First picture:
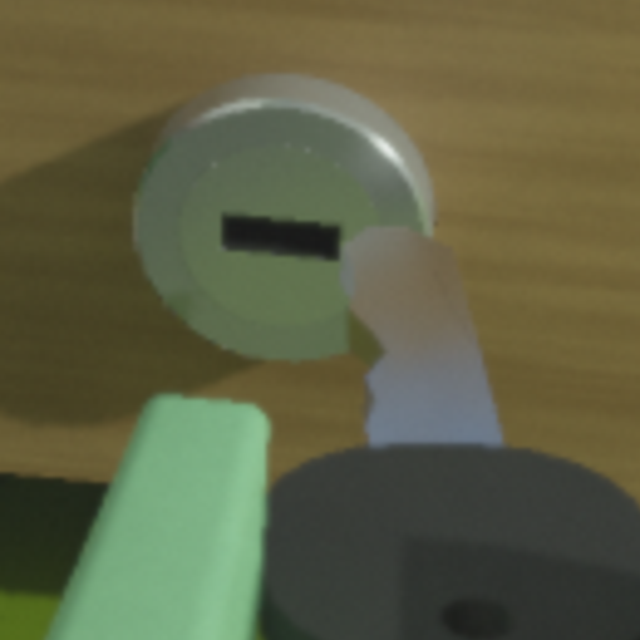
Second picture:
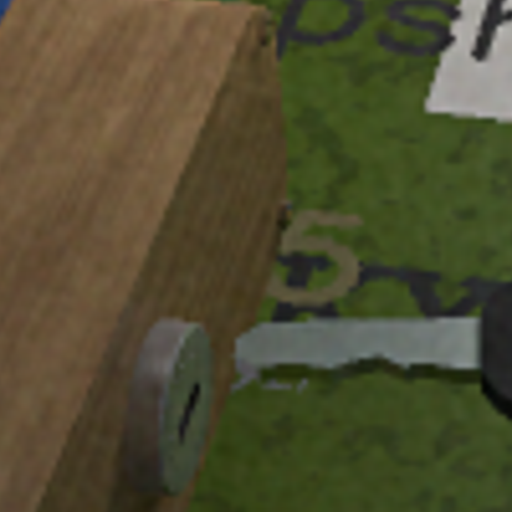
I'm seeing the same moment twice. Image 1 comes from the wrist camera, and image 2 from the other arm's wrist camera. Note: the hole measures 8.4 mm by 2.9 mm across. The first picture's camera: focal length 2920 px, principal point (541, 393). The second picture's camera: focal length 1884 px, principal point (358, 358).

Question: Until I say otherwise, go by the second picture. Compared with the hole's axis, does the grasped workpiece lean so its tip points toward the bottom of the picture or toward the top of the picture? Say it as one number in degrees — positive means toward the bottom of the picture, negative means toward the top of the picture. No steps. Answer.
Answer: 8.7

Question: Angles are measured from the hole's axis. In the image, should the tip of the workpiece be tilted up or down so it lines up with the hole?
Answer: up

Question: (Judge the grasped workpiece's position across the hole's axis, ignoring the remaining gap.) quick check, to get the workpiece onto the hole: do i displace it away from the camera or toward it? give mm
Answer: toward the camera, 3.0 mm

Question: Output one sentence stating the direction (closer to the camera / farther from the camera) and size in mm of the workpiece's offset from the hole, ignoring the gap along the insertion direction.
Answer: The workpiece is 3.0 mm farther from the camera.

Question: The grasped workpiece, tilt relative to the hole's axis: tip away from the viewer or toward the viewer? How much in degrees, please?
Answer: toward, 5.8°

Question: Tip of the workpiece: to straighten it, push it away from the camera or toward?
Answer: Away

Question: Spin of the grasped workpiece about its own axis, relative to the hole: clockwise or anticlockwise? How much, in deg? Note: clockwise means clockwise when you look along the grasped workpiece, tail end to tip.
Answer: 0.0°

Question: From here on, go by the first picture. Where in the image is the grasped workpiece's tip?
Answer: (386, 244)

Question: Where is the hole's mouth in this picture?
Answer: (280, 237)

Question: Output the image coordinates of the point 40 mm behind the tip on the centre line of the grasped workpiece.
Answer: (458, 573)

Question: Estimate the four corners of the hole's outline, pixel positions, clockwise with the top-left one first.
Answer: (221, 212), (342, 224), (339, 261), (220, 249)

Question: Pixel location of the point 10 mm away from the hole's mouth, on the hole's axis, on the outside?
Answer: (264, 307)

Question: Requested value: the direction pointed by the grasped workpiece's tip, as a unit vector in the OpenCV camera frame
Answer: [-0.15, -0.51, 0.85]

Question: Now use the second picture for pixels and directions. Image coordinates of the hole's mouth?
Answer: (188, 410)

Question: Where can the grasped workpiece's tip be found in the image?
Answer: (236, 354)

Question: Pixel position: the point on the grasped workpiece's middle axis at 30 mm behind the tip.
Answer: (486, 350)

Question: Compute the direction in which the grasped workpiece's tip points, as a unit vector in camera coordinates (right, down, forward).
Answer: [-1.00, 0.02, 0.08]

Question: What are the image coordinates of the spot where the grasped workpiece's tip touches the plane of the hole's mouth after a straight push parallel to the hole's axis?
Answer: (203, 350)

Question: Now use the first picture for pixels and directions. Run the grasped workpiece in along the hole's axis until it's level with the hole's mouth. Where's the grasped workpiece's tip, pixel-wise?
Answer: (391, 216)
